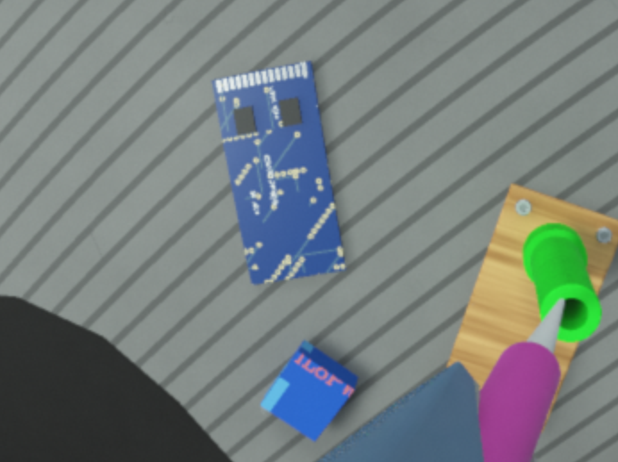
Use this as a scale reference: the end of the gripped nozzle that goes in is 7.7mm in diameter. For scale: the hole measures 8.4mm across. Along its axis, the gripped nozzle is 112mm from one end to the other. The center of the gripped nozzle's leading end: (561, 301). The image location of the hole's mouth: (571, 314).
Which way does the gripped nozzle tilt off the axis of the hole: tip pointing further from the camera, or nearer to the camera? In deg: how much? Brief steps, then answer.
Tip at (561, 301)
50 mm back along its center line: (529, 370)
If it were straight, that would be at (582, 380)
The difference has a component of 21.7 px nearer to the camera
At about 4.91 px/mm, that's 21.7 / 4.91 = 4.4 mm
Its back end leans asin(4.4 / 50) = 5° that way, so its tip points further from the camera
=> 5° further

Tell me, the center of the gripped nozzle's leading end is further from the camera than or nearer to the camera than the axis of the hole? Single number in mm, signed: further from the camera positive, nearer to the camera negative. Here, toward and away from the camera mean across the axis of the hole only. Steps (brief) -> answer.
Tip at (561, 301), hole at (571, 314)
Gap along the axis ≈ 1.7 mm
Pushed straight in, it lands at (560, 299)
Its miss has a component of 16.8 px nearer to the camera
Scale that way ≈ 3.93 px/mm
Offset = 16.8 / 3.93 = 4.3 mm
=> -4.3

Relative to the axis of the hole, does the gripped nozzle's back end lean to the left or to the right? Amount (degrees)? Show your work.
Tip at (561, 301)
50 mm back along its center line: (529, 370)
If it were straight, that would be at (582, 380)
The difference has a component of 48.3 px to the left
At about 5.31 px/mm, that's 48.3 / 5.31 = 9.1 mm
Its back end leans asin(9.1 / 50) = 10° that way, so its tip points to the right
=> 10° left

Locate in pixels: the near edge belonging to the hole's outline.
(566, 298)

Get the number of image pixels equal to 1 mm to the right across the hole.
4.1

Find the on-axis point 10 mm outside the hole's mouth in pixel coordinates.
(575, 327)
